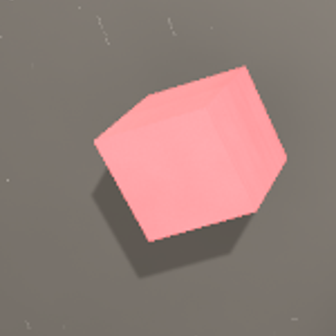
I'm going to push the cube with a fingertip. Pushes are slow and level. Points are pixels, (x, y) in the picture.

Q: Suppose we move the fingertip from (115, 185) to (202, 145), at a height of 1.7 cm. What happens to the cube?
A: It slides along with almost no turn.

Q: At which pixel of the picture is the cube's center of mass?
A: (199, 150)

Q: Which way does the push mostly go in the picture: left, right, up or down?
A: right
